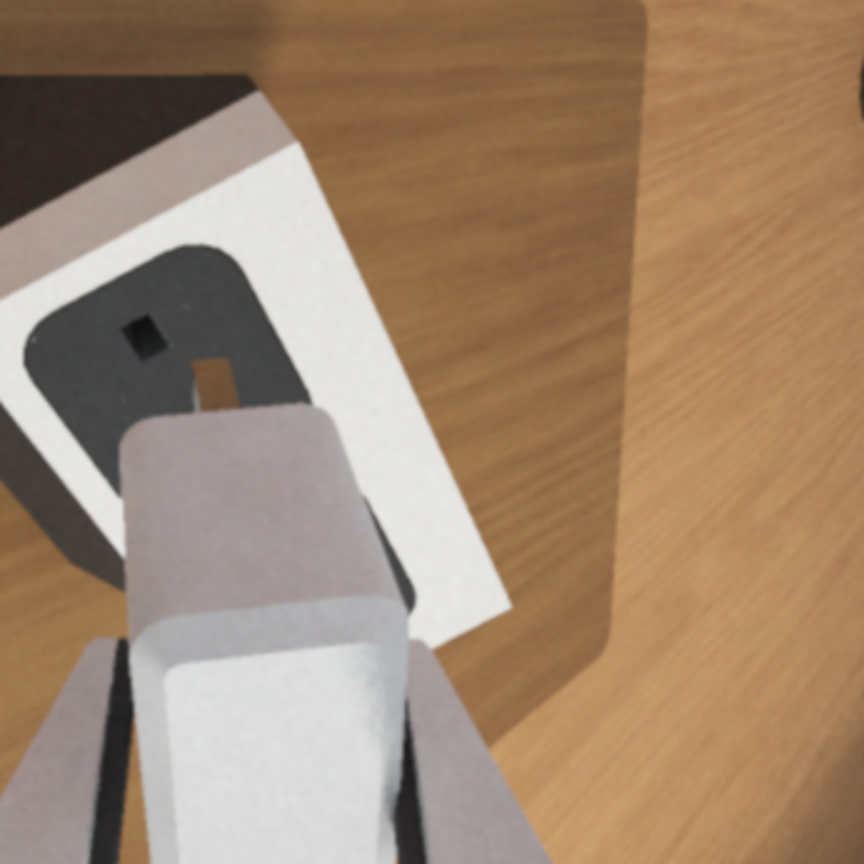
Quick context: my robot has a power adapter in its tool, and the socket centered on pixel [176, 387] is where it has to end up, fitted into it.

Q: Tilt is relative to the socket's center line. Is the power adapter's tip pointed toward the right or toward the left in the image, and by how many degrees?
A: Toward the right, 5°

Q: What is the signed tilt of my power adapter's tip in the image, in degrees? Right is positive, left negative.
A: 5°

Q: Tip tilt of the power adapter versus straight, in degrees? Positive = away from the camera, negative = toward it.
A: +5°

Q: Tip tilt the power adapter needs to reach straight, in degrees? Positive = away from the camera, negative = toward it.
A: -5°

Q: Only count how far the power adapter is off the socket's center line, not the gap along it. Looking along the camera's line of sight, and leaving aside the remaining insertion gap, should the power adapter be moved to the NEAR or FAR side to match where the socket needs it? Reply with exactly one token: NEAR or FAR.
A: FAR

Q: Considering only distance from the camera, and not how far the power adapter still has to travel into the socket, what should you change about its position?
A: Move it farther from the camera

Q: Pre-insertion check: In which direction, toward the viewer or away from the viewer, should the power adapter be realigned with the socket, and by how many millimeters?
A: Away from the viewer, 21 mm

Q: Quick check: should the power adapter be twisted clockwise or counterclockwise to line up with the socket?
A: counterclockwise

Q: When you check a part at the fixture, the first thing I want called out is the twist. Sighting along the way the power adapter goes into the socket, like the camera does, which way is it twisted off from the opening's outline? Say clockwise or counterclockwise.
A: clockwise

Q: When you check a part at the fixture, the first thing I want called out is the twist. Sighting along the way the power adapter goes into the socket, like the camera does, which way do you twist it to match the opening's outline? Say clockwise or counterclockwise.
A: counterclockwise
